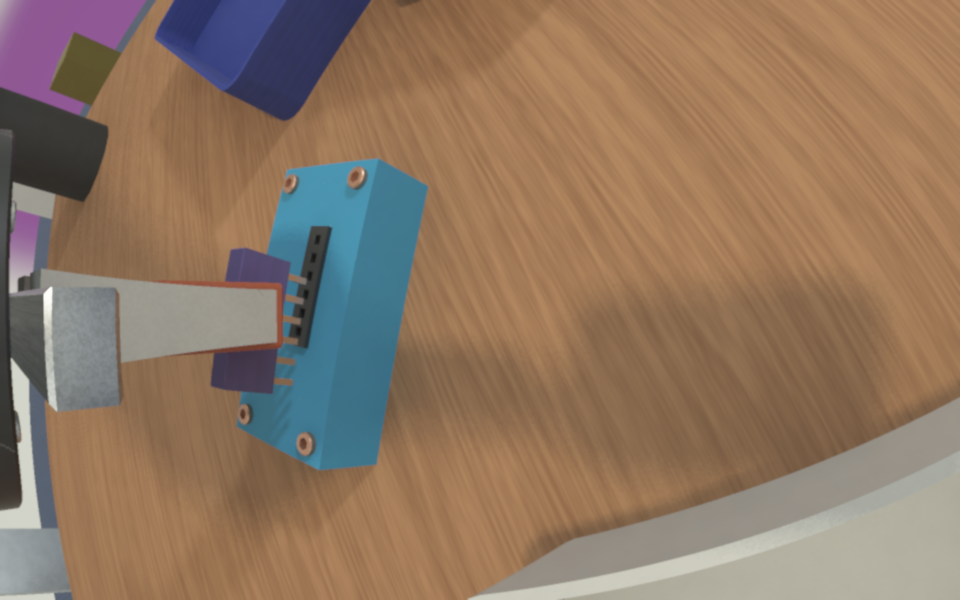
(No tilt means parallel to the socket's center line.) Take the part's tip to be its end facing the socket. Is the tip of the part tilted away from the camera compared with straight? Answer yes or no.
yes

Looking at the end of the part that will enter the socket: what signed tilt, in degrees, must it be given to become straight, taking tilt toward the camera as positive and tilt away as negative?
3°

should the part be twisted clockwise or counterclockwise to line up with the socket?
clockwise

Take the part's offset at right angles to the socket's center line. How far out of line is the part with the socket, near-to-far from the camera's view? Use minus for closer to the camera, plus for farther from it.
-8.1 mm

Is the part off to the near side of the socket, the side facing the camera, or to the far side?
near

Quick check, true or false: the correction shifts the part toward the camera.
False

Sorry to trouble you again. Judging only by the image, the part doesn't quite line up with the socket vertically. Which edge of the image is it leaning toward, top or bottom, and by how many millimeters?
Bottom, 12.3 mm
